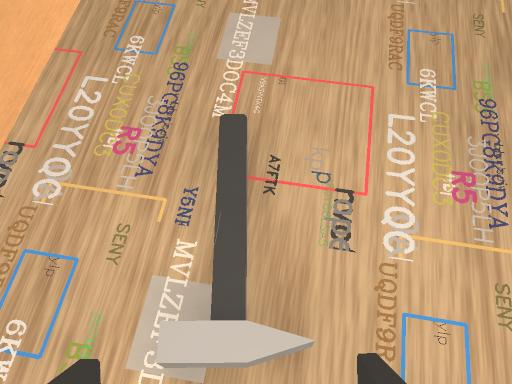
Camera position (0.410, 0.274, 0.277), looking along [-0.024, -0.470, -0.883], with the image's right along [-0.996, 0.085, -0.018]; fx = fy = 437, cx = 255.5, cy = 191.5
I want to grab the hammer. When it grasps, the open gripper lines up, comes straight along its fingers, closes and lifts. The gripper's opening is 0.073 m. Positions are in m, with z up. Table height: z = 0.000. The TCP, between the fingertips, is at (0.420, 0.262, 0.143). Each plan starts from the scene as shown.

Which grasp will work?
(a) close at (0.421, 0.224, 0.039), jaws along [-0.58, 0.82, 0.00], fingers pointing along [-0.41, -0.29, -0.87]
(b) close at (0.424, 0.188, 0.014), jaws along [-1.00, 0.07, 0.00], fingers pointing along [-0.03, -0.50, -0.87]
(b)

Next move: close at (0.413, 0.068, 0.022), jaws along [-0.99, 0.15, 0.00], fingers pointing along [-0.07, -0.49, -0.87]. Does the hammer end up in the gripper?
No
